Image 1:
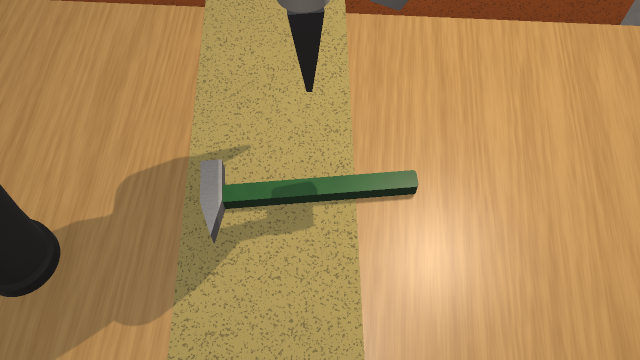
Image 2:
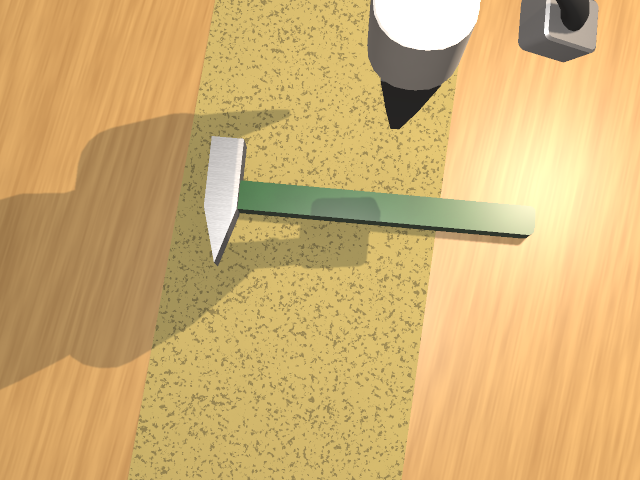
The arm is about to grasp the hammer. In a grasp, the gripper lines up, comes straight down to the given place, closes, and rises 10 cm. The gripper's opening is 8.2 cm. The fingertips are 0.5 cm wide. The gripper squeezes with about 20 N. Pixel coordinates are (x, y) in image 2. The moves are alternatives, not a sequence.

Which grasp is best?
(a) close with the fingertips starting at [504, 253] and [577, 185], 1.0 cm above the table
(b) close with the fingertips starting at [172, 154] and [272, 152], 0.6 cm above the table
(b)
